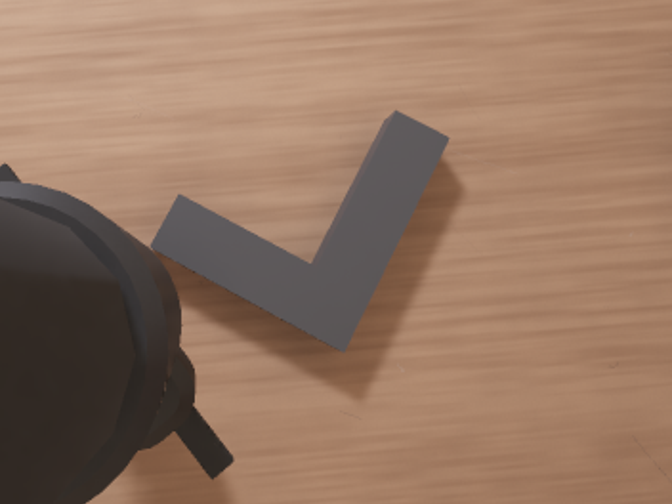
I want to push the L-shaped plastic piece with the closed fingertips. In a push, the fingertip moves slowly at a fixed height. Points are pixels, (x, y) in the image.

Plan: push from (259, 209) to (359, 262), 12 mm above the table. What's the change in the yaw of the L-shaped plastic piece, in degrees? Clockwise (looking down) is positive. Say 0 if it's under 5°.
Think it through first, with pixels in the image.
In the image, it goes mostly right.
The center of mass is at (313, 240).
The push's line passes through the center of mass.
Pushing right, through the center of mass, slides it with almost no turn.
Answer: 0
